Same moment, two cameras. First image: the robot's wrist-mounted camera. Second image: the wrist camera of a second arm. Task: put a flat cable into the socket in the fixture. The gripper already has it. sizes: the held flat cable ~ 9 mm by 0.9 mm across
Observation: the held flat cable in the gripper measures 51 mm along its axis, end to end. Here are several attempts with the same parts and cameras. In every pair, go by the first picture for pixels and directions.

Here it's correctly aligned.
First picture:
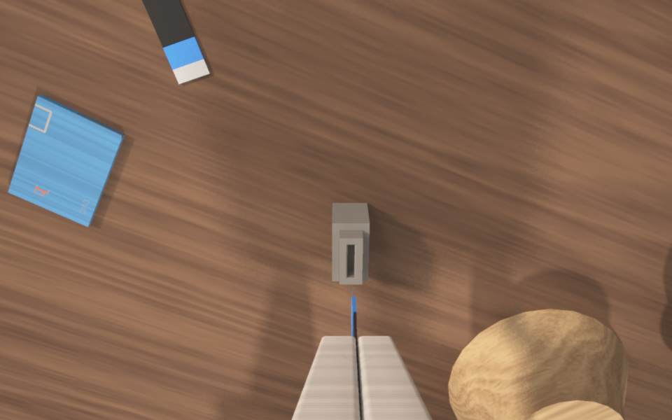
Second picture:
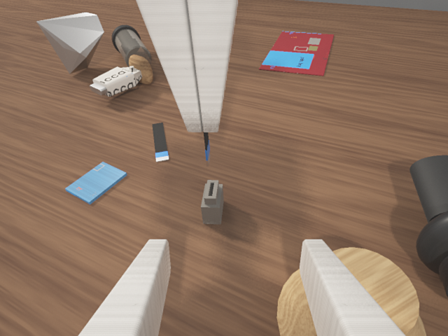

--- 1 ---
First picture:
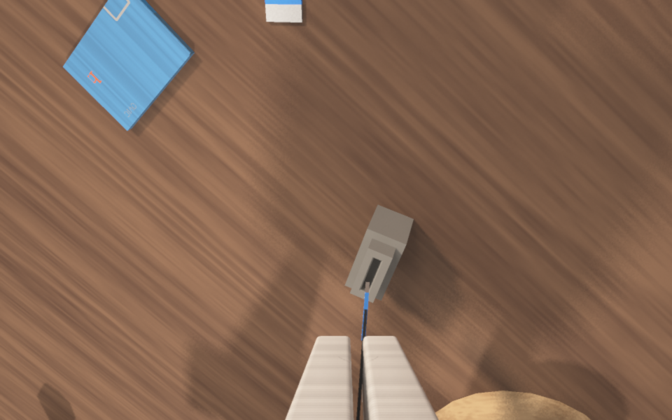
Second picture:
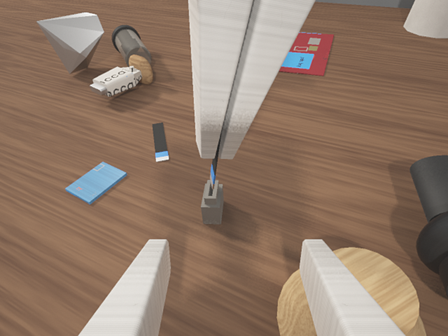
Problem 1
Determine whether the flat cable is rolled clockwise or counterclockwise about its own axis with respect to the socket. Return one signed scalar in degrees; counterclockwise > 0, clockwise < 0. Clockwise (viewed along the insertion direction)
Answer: 15

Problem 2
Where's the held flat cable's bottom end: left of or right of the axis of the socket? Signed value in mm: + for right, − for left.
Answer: 1

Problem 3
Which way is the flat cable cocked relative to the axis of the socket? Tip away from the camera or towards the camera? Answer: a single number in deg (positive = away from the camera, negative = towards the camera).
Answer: 0
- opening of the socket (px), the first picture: (370, 276)
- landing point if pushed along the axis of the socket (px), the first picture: (371, 283)

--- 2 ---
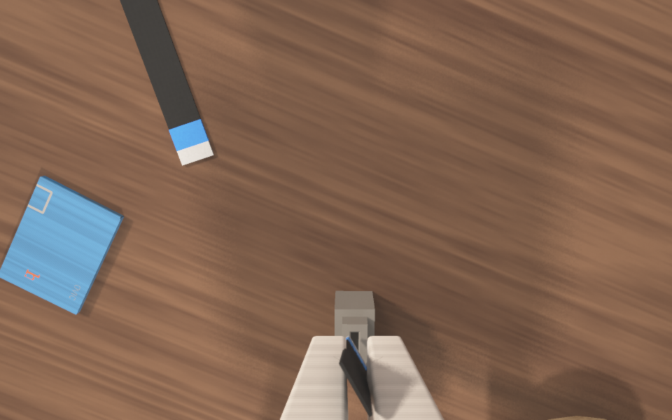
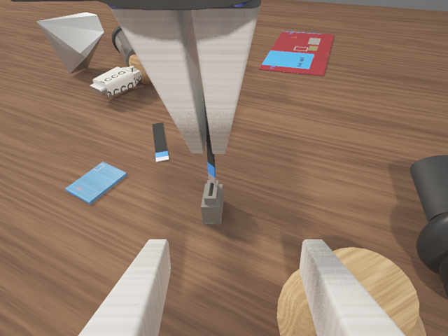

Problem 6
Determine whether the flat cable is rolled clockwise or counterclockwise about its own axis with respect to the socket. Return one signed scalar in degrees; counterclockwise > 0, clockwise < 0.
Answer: 31

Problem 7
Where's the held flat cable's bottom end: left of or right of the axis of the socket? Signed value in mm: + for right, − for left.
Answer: 1

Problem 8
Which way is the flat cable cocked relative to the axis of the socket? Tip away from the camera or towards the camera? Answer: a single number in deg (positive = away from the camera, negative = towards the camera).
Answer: 19
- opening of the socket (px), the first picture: (354, 351)
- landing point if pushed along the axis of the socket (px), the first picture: (356, 345)

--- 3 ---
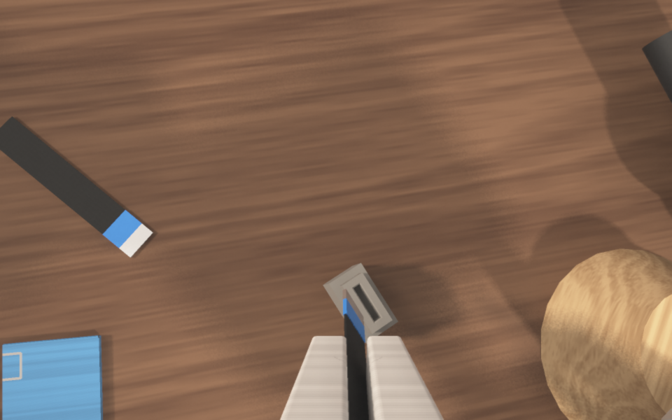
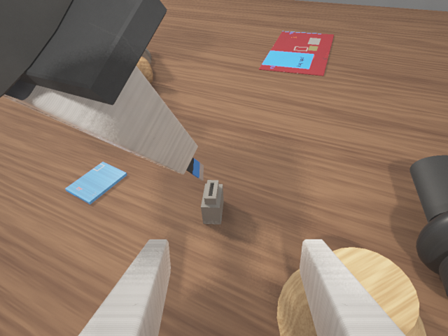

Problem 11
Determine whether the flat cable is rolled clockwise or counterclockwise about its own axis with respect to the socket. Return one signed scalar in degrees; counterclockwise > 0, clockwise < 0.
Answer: -2

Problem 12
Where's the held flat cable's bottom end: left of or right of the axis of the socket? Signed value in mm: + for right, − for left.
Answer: -5

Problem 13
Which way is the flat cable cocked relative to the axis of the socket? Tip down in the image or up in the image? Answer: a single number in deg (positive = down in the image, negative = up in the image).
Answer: -33
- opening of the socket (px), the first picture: (367, 302)
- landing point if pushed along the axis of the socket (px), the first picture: (347, 303)
